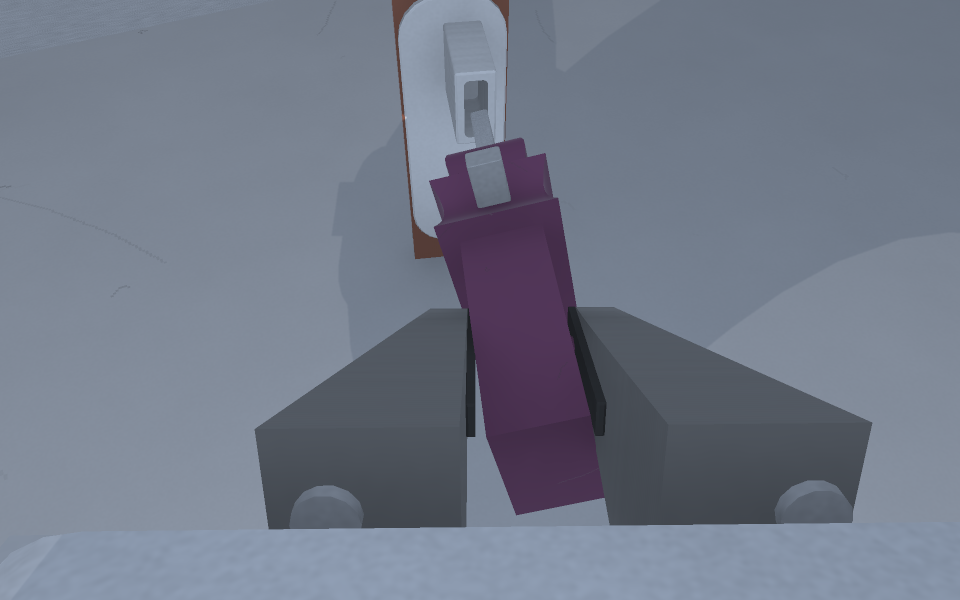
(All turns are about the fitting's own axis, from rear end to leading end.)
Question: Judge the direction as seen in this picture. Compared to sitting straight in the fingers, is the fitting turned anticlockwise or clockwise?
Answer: anticlockwise
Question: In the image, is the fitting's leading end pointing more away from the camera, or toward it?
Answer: away
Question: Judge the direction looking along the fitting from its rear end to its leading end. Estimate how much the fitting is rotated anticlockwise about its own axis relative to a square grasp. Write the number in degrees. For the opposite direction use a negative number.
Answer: 12
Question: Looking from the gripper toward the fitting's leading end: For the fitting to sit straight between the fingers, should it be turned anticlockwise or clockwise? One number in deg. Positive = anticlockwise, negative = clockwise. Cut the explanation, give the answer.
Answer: -12
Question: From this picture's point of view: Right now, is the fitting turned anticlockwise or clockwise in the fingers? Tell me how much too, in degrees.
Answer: 12 deg anticlockwise
